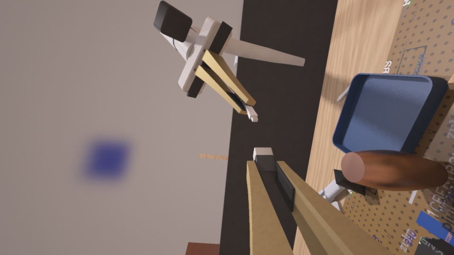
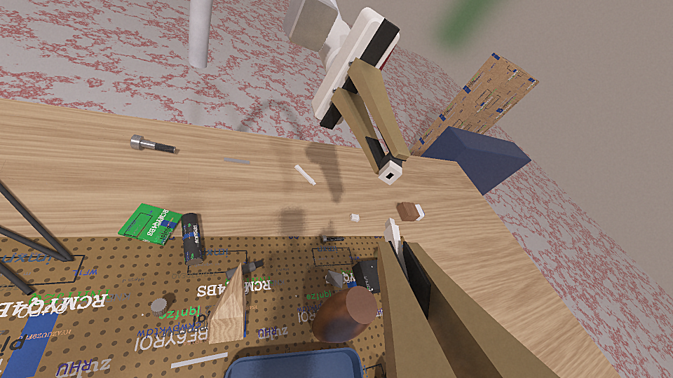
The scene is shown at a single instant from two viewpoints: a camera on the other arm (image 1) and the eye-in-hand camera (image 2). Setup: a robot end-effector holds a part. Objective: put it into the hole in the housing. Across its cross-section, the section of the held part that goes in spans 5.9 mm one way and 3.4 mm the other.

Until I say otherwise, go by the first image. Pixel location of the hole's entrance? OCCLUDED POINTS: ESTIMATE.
(262, 152)
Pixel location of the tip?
(255, 120)
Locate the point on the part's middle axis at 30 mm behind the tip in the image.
(248, 107)
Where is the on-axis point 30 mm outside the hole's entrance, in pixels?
(257, 129)
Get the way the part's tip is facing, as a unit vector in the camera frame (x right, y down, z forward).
[0.15, 0.58, -0.80]
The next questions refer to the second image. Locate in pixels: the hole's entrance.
(389, 175)
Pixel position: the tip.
(389, 221)
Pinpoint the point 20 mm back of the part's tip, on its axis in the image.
(393, 244)
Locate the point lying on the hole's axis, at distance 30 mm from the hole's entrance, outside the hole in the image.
(387, 201)
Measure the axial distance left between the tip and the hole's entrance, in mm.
47.6 mm
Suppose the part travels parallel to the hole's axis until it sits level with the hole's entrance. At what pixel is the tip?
(392, 177)
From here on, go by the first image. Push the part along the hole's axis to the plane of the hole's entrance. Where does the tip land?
(261, 153)
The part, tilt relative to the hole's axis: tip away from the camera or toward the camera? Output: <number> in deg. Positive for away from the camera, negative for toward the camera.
-3.3
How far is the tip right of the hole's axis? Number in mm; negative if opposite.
-1.0
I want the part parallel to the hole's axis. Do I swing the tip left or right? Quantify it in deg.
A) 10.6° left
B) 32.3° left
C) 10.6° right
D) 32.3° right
A
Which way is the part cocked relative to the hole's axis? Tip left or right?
right
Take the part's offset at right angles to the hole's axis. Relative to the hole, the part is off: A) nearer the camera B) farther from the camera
B
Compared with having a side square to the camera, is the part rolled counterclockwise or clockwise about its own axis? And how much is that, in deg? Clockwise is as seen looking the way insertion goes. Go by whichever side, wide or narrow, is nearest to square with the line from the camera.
Hard to tell from this view: probably between 7.0° clockwise and 48.0° counterclockwise. I'd look again from closer, or from another side.
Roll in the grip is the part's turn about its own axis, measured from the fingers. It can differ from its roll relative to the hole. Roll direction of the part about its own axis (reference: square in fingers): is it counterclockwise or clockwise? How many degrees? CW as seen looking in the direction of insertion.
Can't tell exactly from this view: somewhere between 36.0° clockwise and 0.0°. A closer look or another angle would help.
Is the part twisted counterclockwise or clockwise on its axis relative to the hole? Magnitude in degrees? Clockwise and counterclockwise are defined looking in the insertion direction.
Hard to tell from this view: probably between 18.0° clockwise and 18.0° counterclockwise. I'd look again from closer, or from another side.
